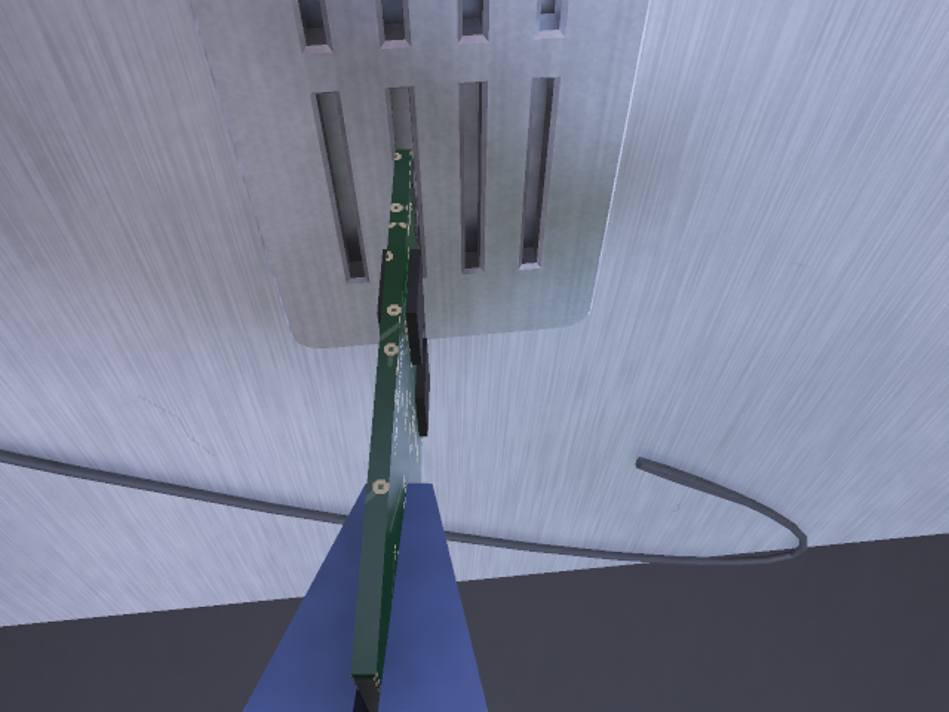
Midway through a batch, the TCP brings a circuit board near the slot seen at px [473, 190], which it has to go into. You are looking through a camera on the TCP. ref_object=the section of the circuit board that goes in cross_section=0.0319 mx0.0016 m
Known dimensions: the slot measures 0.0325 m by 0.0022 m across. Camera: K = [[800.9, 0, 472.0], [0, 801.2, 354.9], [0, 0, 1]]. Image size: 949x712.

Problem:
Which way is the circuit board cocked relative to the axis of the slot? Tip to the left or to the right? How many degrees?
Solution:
6° right
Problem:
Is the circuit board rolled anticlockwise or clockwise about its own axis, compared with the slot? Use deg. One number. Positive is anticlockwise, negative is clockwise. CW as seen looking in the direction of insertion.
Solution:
0
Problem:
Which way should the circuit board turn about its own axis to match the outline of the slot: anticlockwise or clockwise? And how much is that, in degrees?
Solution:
0°
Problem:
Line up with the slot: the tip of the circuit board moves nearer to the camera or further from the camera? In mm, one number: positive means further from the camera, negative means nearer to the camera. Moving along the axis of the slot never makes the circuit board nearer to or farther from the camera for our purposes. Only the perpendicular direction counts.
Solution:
6
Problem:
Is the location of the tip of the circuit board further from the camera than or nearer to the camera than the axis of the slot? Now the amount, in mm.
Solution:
6 mm nearer
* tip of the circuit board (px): (413, 257)
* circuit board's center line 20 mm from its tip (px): (404, 404)
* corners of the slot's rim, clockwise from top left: (463, 87), (482, 85), (480, 270), (465, 271)
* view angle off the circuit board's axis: 47°
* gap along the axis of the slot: 17 mm
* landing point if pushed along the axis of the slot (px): (404, 160)
